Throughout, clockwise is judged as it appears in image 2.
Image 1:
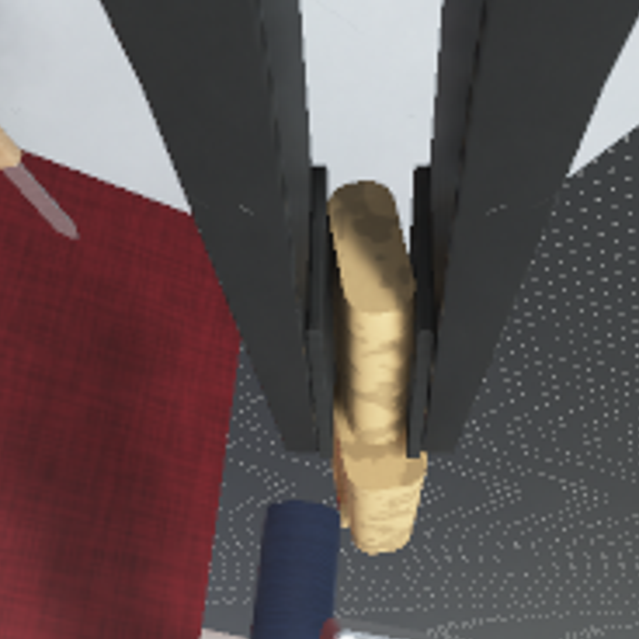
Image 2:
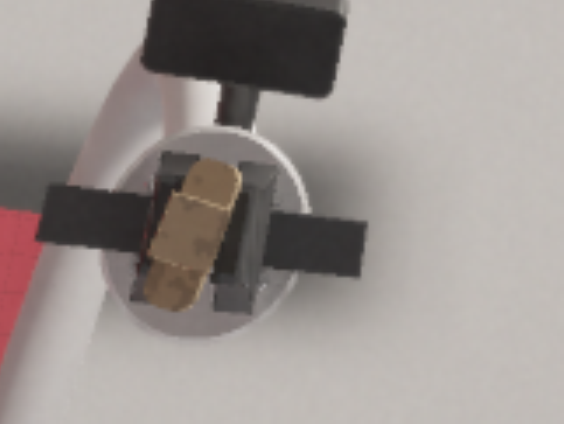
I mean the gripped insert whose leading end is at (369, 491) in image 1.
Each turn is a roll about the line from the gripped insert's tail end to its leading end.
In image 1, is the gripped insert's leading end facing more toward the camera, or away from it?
away
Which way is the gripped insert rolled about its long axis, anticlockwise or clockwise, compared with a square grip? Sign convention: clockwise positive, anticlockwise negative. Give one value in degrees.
10.6
